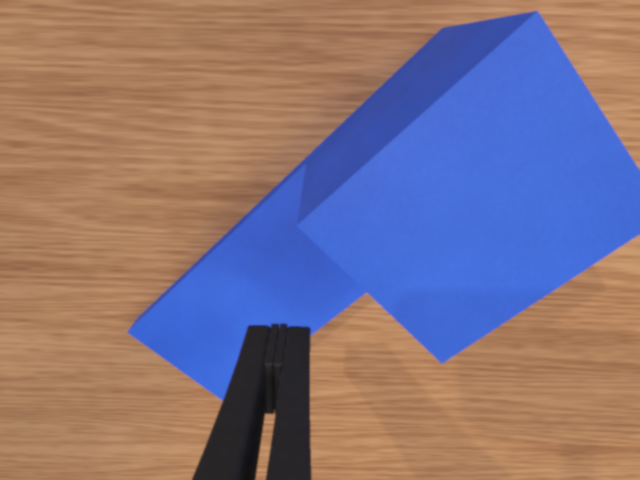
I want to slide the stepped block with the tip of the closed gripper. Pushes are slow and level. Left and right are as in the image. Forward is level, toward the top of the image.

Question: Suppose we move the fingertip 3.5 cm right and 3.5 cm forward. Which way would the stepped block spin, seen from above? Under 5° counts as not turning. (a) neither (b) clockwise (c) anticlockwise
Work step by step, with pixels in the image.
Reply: The push goes from [279, 346] to [413, 237].
In the image, it goes mostly right.
The center of mass is at [393, 209]. Projected to the push's height, it's at [407, 242].
The push's line passes through the center of mass.
Pushing right, through the center of mass, slides it with almost no turn.
Answer: a

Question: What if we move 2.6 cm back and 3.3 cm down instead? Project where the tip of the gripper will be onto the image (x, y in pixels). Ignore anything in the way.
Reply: [291, 344]

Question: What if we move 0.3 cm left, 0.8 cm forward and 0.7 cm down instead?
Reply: [269, 309]

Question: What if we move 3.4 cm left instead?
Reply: [163, 345]

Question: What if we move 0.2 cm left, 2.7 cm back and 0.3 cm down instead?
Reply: [279, 406]

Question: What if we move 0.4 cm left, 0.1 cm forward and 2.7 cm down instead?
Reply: [275, 291]

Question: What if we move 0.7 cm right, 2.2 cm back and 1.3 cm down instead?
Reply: [307, 373]
